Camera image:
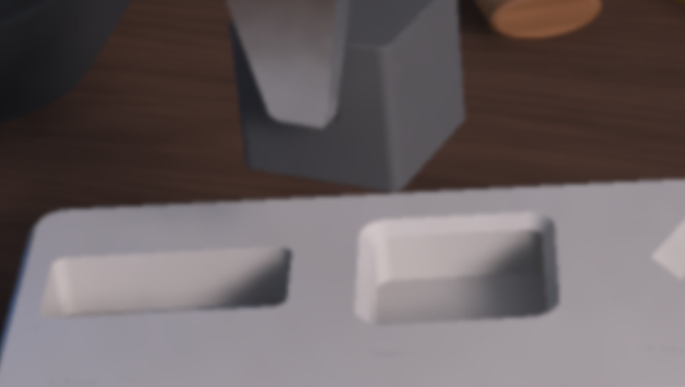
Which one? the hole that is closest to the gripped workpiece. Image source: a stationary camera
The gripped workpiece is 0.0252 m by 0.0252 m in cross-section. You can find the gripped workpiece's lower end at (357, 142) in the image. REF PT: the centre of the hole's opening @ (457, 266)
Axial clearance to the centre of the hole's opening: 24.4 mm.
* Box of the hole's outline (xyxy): [367, 218, 547, 318]
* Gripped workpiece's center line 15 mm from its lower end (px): (348, 52)
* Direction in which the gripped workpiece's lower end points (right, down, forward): [0.00, 0.86, 0.52]
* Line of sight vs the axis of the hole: 58°
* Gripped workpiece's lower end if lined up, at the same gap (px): (447, 129)
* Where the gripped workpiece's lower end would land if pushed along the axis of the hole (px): (370, 280)
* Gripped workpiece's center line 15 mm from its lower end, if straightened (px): (348, 52)
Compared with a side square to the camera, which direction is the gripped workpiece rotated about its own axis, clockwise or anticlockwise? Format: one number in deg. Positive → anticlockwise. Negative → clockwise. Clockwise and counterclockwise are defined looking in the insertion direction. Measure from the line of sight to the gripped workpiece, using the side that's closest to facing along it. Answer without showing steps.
-28
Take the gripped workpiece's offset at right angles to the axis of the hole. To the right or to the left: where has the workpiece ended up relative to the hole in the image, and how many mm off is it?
To the left, 13.5 mm
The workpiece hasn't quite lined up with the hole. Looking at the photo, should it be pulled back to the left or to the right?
It should be pulled back to the right.
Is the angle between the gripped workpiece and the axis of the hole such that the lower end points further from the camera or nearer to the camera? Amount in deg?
Nearer, 1°
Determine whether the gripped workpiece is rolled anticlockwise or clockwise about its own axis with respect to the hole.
Clockwise
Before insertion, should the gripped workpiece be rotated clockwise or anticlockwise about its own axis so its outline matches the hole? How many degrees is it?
Anticlockwise, 24°
